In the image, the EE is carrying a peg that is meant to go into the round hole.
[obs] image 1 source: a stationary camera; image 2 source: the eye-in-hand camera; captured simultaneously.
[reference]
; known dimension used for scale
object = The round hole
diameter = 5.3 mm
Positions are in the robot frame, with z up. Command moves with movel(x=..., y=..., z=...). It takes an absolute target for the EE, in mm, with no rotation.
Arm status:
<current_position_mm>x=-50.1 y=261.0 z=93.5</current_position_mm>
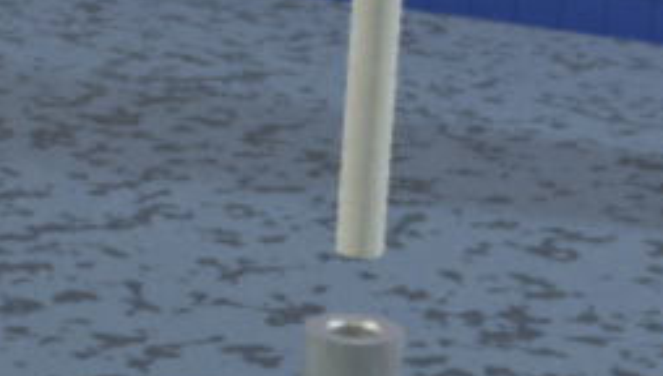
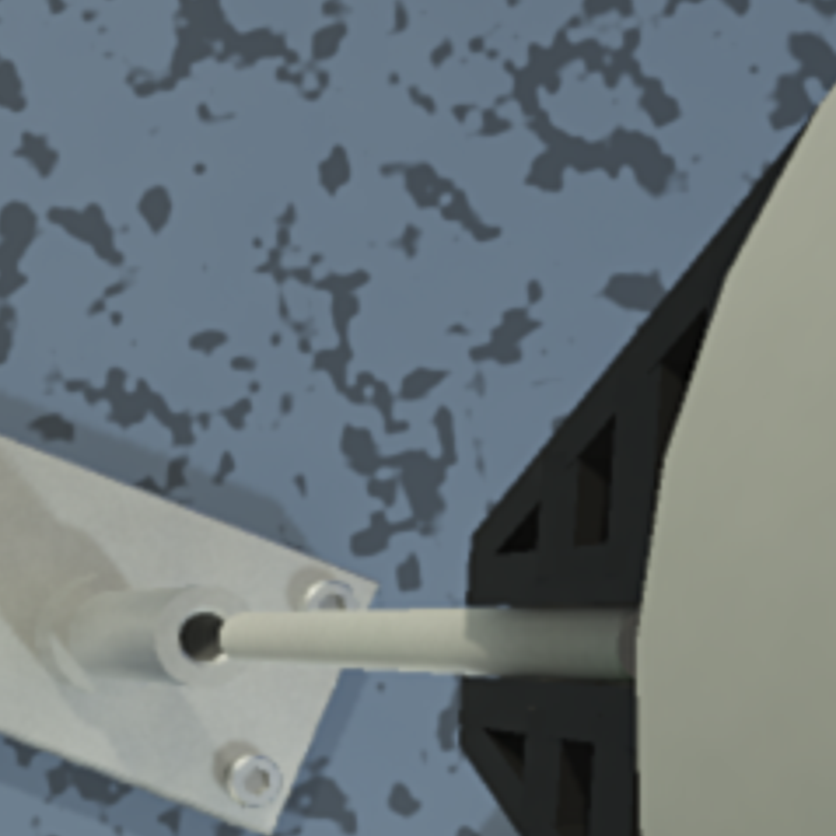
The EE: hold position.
movel(x=-50.1, y=261.0, z=93.5)
